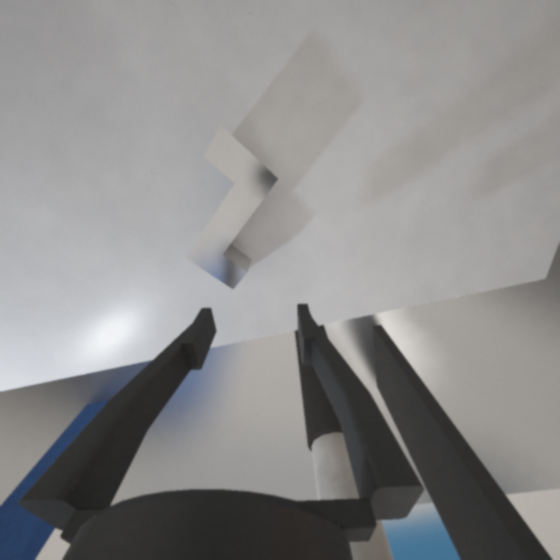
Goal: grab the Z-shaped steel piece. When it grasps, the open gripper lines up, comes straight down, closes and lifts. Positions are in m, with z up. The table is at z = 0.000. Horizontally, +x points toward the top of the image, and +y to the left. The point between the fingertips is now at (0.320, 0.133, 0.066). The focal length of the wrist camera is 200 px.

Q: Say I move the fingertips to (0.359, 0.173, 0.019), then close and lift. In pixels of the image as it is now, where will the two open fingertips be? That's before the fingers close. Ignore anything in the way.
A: (178, 253) and (250, 250)

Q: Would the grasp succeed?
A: Yes

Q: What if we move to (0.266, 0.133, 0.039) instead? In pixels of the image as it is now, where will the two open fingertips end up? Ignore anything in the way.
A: (229, 345) and (292, 342)

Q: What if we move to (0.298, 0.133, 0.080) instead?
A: (213, 353) and (297, 350)

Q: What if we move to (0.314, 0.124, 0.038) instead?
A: (234, 306) and (304, 303)

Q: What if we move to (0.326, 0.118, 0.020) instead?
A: (241, 285) and (308, 283)
